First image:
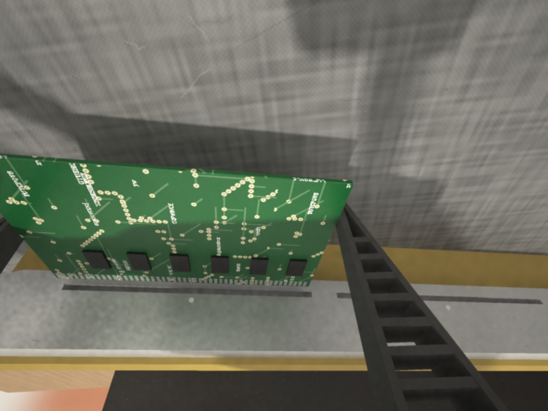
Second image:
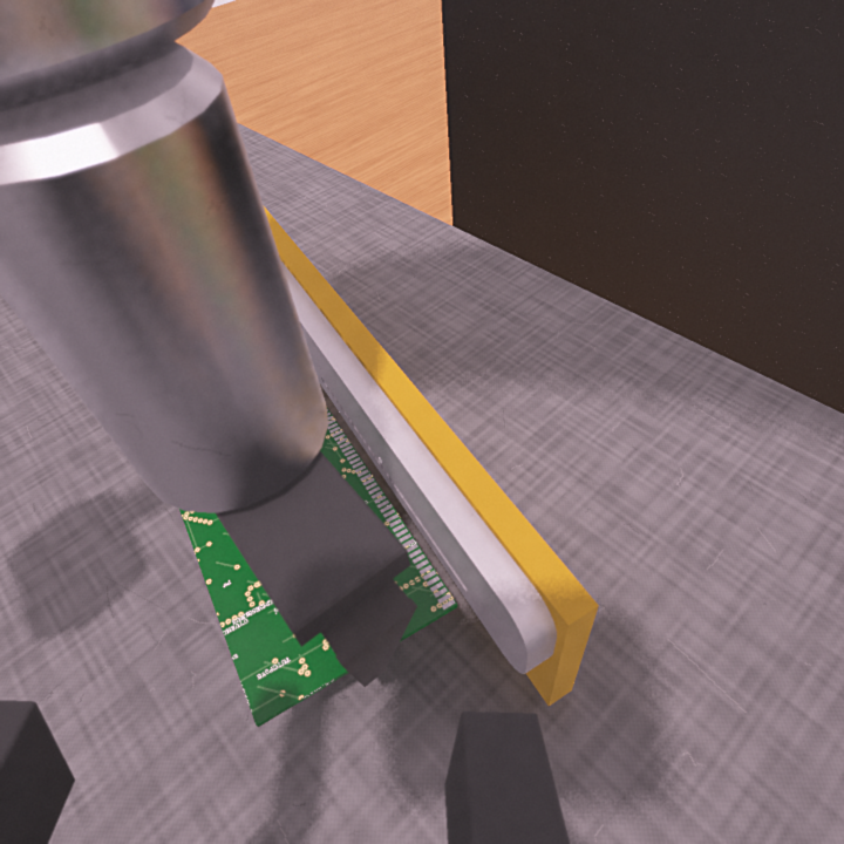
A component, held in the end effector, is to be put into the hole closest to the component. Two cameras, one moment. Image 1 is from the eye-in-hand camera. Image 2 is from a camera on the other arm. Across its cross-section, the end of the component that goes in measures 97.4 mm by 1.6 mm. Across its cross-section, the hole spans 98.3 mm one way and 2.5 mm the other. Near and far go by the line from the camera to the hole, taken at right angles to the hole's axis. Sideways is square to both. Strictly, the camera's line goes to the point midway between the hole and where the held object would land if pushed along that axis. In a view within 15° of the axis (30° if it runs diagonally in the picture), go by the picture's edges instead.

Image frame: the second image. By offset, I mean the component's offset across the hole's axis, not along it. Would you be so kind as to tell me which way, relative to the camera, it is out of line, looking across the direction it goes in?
Away from the camera
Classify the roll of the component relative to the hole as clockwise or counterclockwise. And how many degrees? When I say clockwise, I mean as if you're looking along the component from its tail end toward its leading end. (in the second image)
0.0°
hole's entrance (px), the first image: (193, 290)
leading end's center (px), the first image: (189, 280)
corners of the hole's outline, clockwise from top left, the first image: (69, 284), (307, 291), (308, 297), (66, 290)
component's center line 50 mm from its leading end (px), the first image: (171, 189)
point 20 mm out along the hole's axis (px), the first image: (188, 264)
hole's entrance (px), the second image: (383, 468)
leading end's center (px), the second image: (376, 481)
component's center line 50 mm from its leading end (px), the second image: (225, 558)
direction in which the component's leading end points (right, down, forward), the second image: [0.86, -0.42, 0.27]
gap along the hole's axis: 4 mm
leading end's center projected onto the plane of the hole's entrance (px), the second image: (386, 476)
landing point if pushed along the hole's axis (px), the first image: (189, 285)
